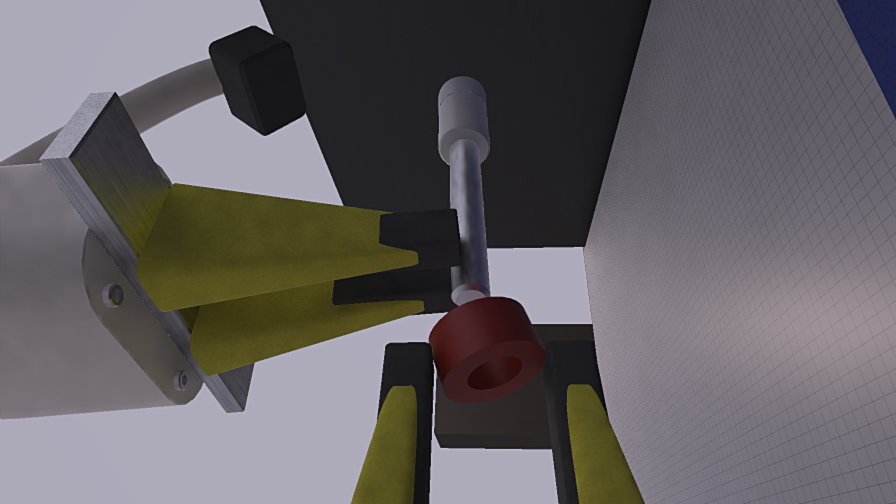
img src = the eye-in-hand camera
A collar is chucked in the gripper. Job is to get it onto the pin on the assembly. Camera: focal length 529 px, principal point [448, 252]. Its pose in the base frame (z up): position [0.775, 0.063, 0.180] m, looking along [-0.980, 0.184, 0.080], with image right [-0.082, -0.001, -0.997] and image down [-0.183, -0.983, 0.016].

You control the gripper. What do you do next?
Swing the collar's back end 16° to the left, pivoting on its leading end. Move the collar 1.1 mm to the left and 2.9 mm further from the camera. Then slide it straight on.
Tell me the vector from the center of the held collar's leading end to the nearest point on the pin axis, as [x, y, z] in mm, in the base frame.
[-2.4, -1.6, 1.1]
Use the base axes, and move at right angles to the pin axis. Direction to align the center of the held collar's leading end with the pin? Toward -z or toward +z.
+z
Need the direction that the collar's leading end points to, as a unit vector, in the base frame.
[-0.49, 0.81, 0.32]
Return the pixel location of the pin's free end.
[471, 299]
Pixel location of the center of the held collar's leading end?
[477, 329]
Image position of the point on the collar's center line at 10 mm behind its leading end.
[492, 367]
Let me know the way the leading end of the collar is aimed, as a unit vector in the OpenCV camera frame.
[-0.28, -0.70, 0.65]
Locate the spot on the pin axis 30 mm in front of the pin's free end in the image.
[476, 419]
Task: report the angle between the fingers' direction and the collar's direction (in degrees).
17°
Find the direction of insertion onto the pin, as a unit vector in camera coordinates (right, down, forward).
[-0.01, -0.73, 0.69]
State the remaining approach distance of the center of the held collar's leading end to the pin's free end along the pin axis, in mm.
10.5 mm
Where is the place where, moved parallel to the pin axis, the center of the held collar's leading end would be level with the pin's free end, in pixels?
[475, 291]
